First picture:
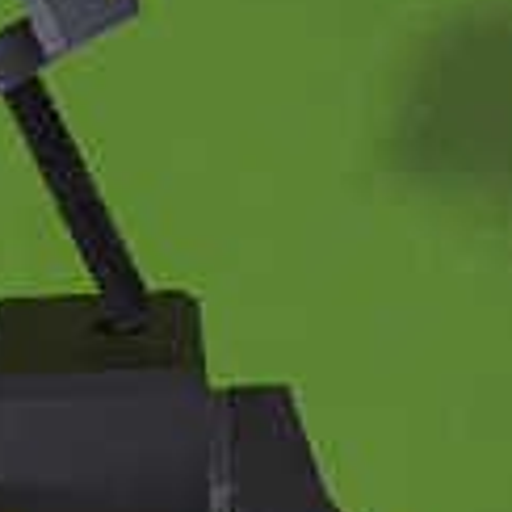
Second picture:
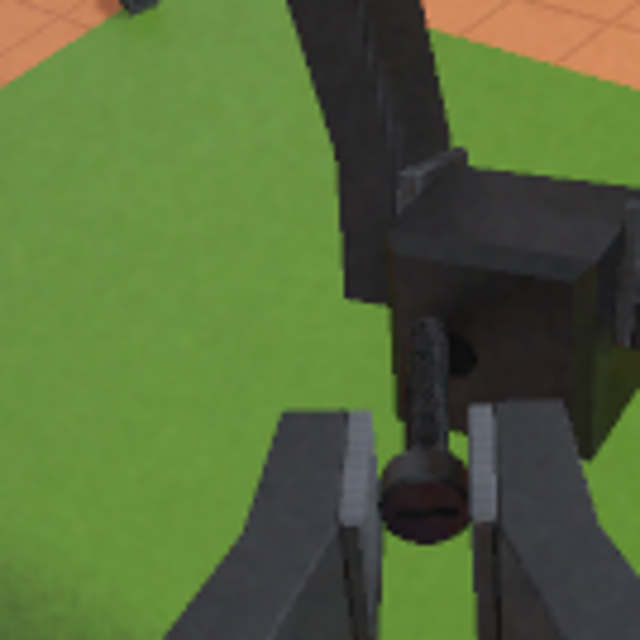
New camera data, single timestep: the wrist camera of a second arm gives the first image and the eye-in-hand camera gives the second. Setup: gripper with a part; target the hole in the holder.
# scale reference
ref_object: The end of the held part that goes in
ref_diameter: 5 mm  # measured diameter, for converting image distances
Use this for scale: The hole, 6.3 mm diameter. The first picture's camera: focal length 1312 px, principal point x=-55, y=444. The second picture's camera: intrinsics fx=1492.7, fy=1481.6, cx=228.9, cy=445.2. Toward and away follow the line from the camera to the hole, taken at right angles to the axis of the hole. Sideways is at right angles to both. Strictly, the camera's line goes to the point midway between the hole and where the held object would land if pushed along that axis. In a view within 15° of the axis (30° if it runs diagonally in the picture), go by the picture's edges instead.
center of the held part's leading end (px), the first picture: x=136, y=318
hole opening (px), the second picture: x=452, y=355
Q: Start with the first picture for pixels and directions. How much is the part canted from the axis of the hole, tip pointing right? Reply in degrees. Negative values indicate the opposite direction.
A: 23
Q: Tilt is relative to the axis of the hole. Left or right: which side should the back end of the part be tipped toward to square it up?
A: Right
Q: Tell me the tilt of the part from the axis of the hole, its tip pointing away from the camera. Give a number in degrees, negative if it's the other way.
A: -4
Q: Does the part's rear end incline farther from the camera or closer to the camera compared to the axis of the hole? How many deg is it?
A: farther, 4°
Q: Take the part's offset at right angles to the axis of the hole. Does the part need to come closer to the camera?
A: No.
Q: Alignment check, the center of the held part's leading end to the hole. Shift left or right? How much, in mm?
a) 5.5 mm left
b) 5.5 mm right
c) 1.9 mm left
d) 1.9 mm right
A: c
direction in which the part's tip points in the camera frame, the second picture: [0.11, -0.61, 0.78]
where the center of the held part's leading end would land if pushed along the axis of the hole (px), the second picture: x=436, y=325
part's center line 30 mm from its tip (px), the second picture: x=425, y=495
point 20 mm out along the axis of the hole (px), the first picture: x=112, y=144
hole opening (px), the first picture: x=118, y=325
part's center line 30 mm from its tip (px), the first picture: x=8, y=59
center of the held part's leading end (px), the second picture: x=428, y=334
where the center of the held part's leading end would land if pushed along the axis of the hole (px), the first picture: x=137, y=337
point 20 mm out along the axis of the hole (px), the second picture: x=379, y=442
